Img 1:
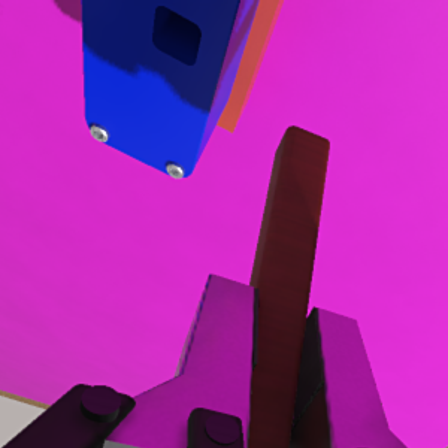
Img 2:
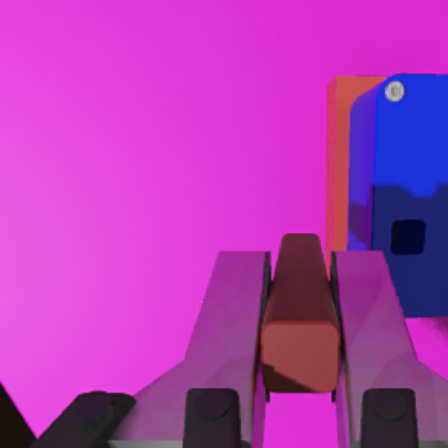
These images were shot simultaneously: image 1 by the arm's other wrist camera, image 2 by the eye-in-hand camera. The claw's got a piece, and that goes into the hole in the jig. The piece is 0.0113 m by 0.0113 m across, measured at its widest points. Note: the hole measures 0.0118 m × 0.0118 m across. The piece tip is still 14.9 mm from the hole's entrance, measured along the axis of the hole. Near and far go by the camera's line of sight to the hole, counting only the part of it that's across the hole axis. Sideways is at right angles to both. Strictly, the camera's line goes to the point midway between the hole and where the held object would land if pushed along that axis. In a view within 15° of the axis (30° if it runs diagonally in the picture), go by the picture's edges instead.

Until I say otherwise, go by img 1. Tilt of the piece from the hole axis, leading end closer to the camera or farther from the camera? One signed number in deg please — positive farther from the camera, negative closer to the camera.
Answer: 4
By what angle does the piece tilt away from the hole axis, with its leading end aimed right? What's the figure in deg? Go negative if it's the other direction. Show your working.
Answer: Leading end at (302, 148)
50 mm back along its center line: (272, 328)
If it were straight, that would be at (236, 321)
The difference has a component of 32.4 px right
At about 4.79 px/mm, that's 32.4 / 4.79 = 6.8 mm
Its rear end leans asin(6.8 / 50) = 8° that way, so its leading end points left
Final answer: -8
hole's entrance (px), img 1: (176, 37)
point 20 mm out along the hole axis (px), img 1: (144, 91)
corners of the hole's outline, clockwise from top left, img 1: (156, 1), (203, 27), (194, 69), (151, 45)
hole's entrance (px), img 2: (408, 237)
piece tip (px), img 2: (300, 252)
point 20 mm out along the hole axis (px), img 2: (431, 244)
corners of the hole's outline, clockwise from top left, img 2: (391, 219), (425, 219), (423, 254), (390, 255)
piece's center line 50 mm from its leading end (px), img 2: (300, 299)
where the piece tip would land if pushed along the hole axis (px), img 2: (294, 245)
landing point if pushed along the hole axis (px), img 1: (318, 107)
